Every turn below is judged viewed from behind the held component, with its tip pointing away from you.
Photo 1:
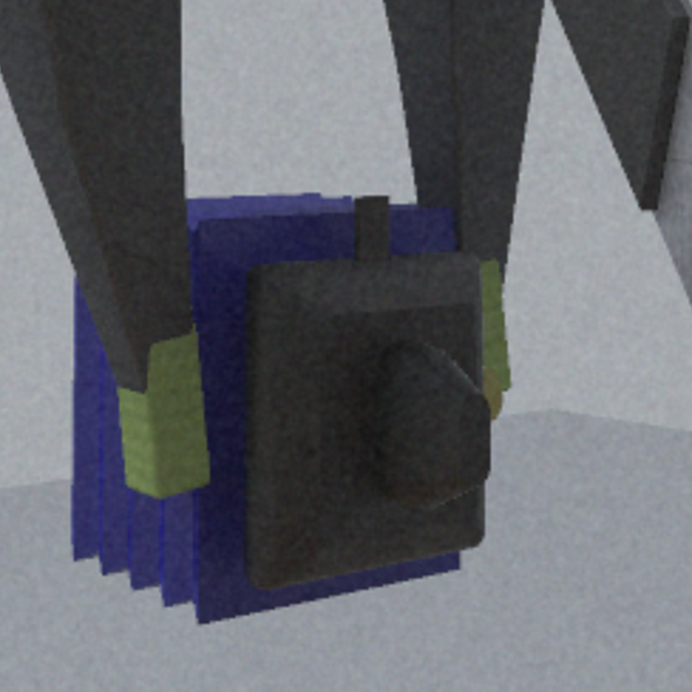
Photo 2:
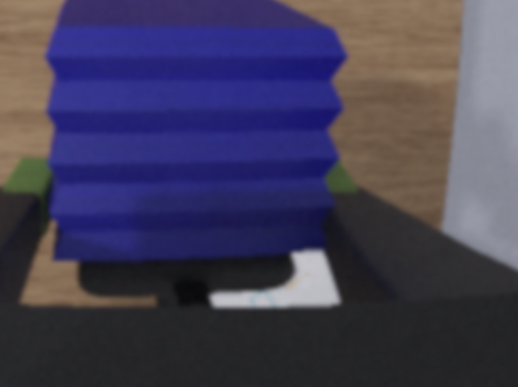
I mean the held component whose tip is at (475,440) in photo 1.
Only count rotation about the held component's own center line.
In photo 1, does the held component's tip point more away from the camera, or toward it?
Toward

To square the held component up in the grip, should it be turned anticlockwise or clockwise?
Clockwise

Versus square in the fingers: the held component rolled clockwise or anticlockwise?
Anticlockwise
